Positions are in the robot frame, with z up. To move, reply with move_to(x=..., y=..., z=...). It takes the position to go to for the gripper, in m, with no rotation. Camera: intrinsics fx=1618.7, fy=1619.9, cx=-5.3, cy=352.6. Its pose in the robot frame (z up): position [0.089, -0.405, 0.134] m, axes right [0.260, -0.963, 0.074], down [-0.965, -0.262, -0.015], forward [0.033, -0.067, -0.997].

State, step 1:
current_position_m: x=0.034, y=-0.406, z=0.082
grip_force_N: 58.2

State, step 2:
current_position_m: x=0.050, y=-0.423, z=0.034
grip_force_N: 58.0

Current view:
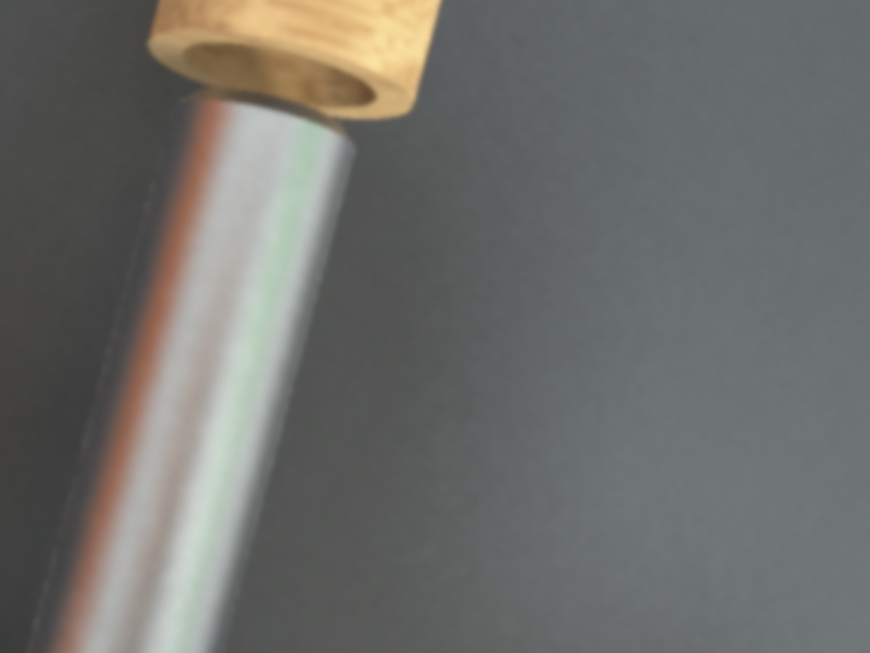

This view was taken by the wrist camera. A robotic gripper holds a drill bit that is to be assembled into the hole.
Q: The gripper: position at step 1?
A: x=0.034, y=-0.406, z=0.082
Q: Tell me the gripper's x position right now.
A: 0.050 m
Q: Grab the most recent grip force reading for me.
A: 58.0 N
